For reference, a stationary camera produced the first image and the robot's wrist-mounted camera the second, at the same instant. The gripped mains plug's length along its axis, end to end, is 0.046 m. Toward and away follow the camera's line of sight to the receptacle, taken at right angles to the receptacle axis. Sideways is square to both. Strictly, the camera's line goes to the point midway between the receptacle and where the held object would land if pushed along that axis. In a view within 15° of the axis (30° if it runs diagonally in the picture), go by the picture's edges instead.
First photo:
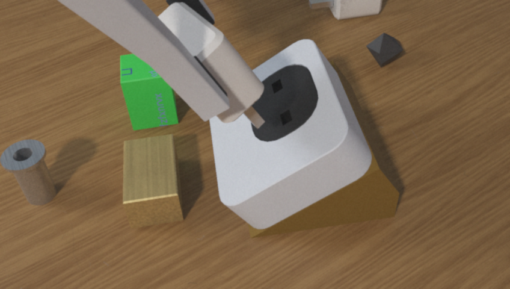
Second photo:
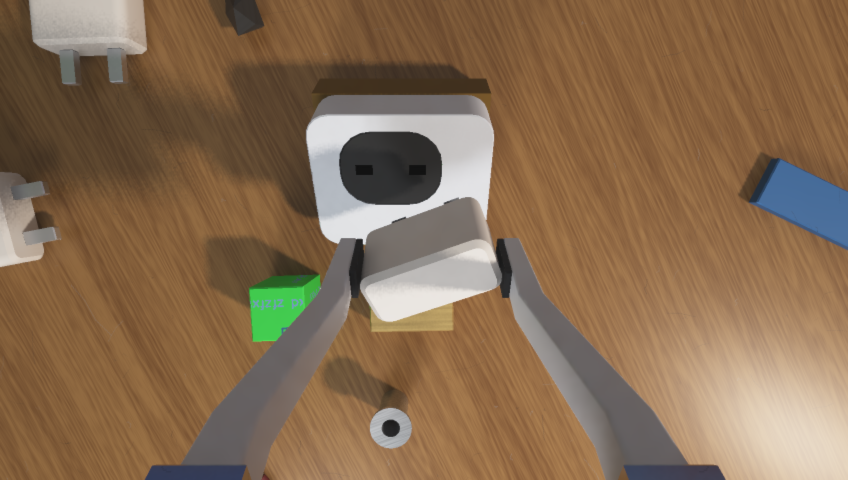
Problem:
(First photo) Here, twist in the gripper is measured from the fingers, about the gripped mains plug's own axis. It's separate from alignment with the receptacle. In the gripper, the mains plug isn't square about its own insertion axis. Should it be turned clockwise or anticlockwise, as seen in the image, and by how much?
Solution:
clockwise, 22°

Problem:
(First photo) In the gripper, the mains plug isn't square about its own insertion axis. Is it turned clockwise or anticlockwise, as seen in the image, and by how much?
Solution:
anticlockwise, 22°

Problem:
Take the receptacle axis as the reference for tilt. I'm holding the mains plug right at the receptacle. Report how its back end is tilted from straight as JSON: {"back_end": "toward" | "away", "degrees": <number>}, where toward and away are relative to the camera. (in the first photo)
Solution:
{"back_end": "toward", "degrees": 3}

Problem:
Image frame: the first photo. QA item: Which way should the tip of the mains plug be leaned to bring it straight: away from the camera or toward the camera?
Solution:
The tip should be leaned 3° toward the camera.

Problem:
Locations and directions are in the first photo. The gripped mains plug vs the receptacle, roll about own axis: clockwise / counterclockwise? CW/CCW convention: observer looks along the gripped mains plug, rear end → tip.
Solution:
Counterclockwise

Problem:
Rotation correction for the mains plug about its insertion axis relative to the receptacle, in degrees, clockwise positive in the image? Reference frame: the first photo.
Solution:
+22

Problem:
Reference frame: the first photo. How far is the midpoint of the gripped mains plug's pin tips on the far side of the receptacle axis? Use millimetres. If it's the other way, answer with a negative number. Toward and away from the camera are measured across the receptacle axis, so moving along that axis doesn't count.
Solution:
-10.8

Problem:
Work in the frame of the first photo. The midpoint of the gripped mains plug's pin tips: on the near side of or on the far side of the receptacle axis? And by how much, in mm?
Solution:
Near side, 10.8 mm

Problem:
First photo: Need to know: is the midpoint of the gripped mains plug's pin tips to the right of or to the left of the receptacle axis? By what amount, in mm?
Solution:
Left, 13.7 mm

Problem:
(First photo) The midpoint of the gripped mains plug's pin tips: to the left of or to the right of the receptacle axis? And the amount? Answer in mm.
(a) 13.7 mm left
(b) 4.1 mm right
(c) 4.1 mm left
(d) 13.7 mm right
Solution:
a

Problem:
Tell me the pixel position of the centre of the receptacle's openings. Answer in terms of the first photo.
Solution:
(281, 101)

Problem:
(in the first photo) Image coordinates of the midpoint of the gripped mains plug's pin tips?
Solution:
(245, 110)

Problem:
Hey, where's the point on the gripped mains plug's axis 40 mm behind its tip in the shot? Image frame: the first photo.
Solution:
(188, 44)

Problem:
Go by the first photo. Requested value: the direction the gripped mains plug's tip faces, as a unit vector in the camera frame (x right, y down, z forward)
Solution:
[0.51, 0.55, 0.67]

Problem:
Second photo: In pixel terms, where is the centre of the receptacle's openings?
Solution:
(390, 170)

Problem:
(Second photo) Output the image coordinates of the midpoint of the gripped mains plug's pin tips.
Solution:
(426, 212)

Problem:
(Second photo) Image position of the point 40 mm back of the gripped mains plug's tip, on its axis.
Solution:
(430, 274)

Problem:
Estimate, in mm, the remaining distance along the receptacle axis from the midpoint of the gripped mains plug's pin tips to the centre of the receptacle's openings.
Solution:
17.7 mm

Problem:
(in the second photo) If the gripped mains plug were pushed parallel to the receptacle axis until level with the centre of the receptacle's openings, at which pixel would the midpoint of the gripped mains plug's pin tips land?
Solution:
(426, 190)

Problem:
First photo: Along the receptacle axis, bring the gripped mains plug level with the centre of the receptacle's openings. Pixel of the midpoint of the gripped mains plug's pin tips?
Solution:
(269, 134)

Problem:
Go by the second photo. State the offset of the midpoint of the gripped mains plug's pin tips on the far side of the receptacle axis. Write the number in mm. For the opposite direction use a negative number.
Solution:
8.6
